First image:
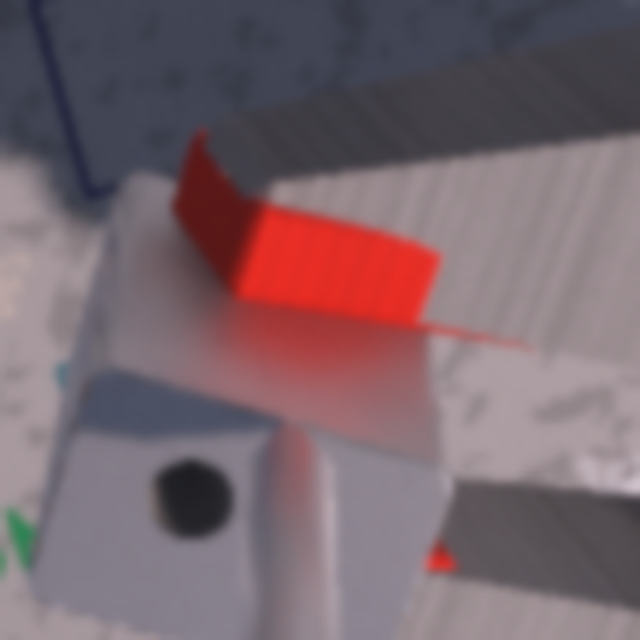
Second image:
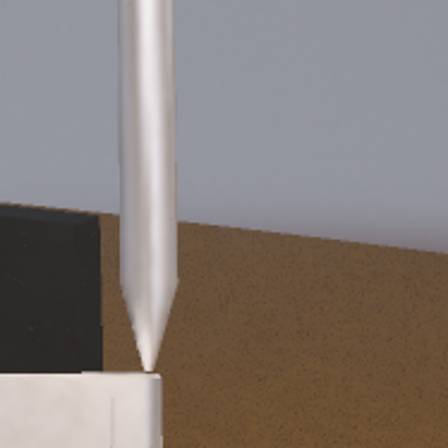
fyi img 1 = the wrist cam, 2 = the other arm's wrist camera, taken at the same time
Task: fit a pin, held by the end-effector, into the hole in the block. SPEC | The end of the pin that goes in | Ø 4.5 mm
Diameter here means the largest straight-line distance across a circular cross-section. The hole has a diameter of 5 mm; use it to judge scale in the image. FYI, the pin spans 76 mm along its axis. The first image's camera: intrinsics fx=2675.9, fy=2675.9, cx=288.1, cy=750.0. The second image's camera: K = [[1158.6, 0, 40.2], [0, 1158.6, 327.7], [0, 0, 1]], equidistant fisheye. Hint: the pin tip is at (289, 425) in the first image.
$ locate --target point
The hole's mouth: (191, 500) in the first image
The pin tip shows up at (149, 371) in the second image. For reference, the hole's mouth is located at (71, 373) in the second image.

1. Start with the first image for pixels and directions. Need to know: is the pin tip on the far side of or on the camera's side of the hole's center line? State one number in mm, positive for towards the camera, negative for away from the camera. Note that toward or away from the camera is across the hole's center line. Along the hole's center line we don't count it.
+5
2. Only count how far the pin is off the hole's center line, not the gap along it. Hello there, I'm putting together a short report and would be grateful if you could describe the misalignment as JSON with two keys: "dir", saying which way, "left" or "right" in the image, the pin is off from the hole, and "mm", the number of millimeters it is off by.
{"dir": "right", "mm": 5}
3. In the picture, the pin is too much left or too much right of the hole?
Too much right
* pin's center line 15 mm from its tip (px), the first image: (289, 537)
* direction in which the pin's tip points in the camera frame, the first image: [0.00, -0.48, 0.88]
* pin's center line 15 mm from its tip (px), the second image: (148, 179)
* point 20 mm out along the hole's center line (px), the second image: (68, 129)
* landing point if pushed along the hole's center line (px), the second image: (149, 373)
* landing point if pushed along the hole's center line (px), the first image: (289, 424)
